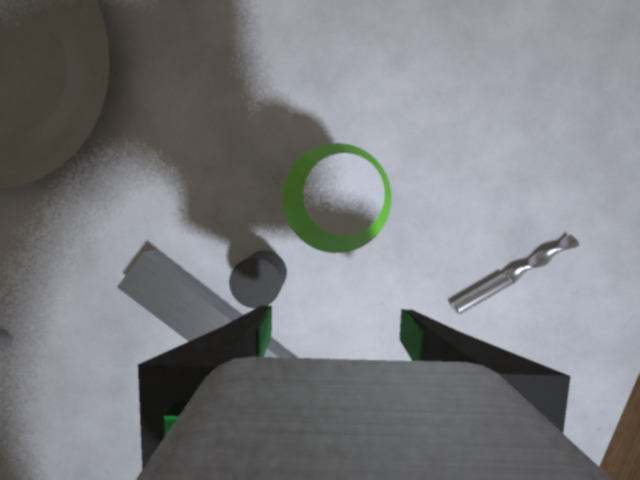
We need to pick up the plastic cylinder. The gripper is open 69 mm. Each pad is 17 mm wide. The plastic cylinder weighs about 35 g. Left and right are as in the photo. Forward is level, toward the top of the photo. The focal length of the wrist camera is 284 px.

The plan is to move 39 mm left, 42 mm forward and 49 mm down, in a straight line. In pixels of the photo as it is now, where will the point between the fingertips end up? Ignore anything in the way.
[276, 237]

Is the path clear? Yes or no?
No

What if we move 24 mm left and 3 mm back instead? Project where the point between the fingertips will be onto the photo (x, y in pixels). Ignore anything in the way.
[290, 327]

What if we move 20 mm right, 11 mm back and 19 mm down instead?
[366, 327]
